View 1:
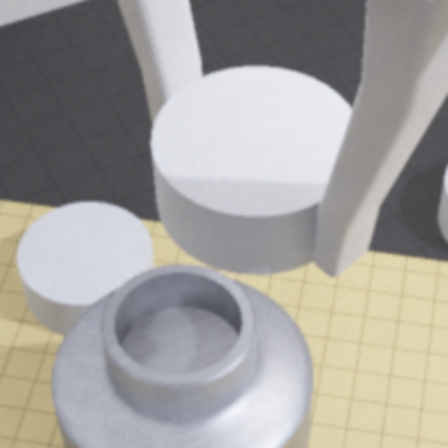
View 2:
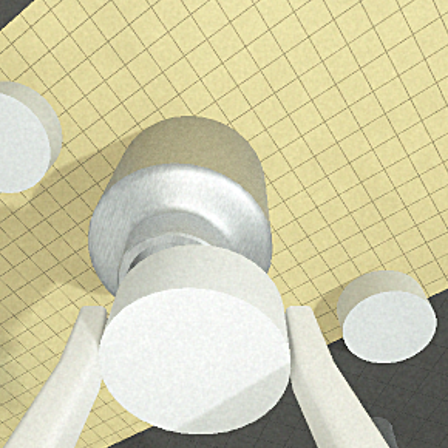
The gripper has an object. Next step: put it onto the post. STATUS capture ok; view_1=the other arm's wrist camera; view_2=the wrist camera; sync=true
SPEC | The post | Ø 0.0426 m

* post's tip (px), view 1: (178, 321)
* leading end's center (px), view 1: (256, 199)
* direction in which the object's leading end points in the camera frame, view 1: [-0.01, 0.56, 0.83]
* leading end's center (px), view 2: (198, 318)
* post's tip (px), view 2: (173, 283)
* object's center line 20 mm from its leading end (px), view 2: (193, 366)
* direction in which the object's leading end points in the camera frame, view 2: [0.06, -0.51, 0.86]
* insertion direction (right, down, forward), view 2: [0.06, -0.51, 0.86]
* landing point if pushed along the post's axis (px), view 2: (206, 242)
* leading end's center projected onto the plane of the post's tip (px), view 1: (256, 310)
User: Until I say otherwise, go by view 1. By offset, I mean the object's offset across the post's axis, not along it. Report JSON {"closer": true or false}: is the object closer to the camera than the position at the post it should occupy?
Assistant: {"closer": false}
